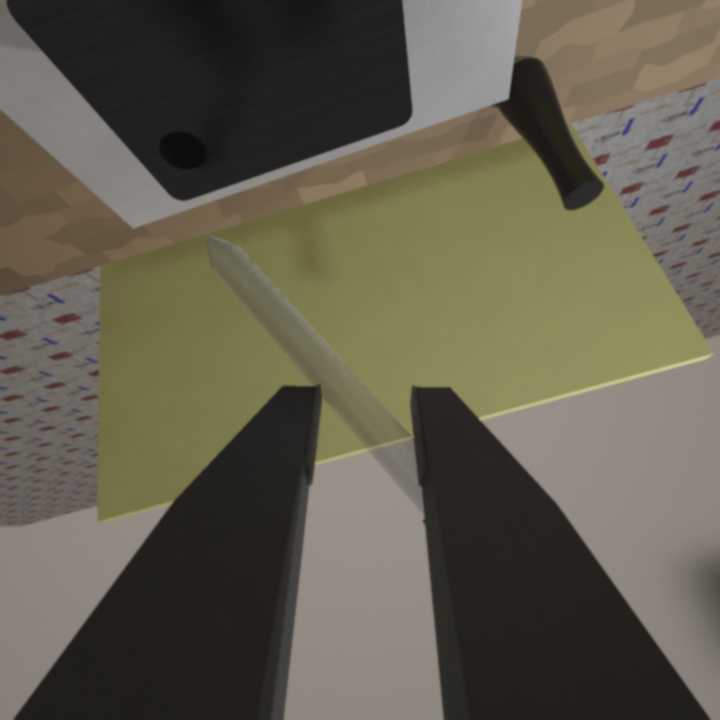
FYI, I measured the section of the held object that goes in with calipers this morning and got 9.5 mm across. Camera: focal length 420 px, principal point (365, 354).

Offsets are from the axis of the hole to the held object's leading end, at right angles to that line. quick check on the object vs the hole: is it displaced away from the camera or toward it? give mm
away from the camera, 17.2 mm
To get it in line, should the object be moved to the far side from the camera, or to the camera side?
To the camera side, 17.2 mm.
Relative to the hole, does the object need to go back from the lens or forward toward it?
Forward toward the lens, 17.2 mm.
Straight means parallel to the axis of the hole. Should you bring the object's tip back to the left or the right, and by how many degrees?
The right, 26°
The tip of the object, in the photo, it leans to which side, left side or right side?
left
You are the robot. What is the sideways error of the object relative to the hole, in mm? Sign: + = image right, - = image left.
+4.1 mm
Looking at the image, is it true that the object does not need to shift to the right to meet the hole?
Yes
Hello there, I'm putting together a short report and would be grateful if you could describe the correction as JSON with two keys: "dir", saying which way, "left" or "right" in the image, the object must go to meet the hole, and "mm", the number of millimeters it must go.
{"dir": "left", "mm": 4.1}
